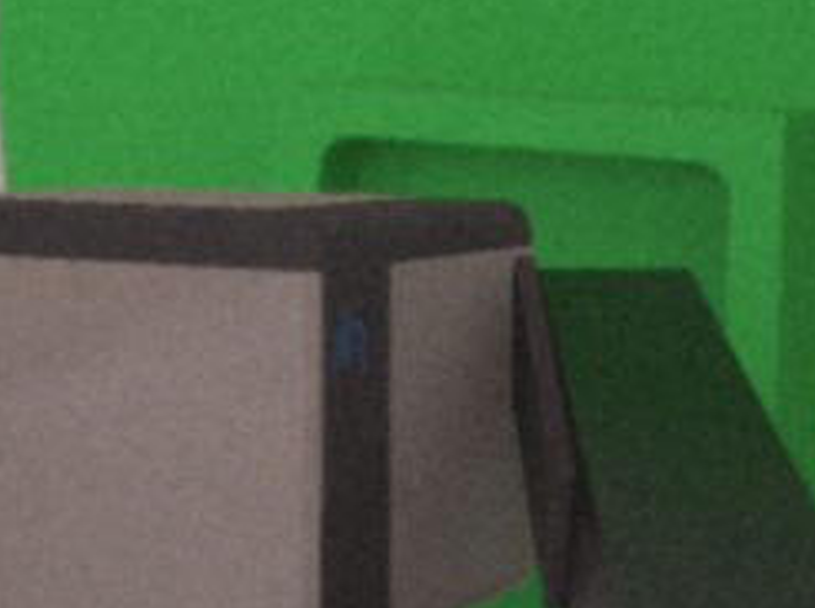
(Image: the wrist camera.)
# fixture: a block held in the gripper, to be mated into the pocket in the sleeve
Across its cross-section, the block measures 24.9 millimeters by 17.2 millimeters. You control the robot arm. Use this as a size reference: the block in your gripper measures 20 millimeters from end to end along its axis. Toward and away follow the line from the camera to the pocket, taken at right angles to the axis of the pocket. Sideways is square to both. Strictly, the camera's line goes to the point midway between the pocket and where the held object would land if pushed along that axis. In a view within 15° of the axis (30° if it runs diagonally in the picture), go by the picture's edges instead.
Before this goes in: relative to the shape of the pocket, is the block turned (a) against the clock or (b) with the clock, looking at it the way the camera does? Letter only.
a

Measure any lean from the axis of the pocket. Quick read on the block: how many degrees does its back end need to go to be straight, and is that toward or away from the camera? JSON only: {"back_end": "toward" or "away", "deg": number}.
{"back_end": "toward", "deg": 7}

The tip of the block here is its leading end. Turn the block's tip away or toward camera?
away

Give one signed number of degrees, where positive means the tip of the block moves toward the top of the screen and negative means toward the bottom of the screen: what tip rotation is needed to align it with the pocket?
3
